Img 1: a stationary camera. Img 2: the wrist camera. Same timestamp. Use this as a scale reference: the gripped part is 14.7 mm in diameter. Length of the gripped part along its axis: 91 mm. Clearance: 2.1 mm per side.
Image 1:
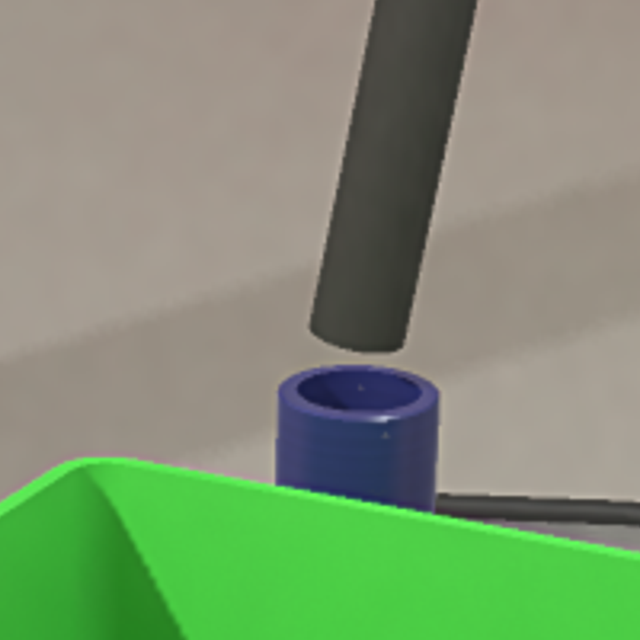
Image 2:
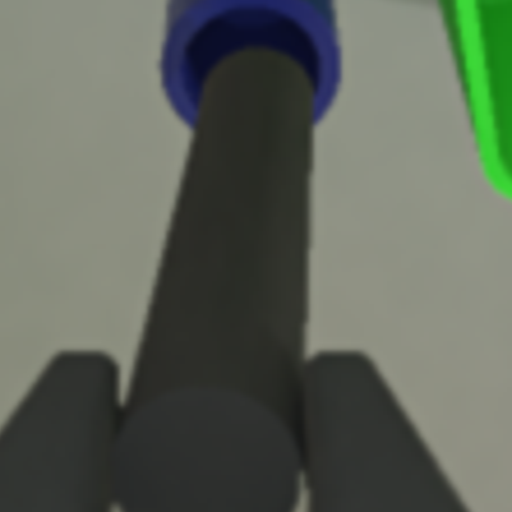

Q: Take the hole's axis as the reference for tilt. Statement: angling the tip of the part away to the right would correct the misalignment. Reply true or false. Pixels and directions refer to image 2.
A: false
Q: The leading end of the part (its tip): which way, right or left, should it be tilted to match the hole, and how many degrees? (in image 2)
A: Left, 3°
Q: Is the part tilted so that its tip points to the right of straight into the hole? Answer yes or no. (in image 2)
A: yes
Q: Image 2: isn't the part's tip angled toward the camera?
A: no
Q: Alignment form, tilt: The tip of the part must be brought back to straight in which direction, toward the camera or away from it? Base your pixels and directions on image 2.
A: The tip must be brought back 9° toward the camera.
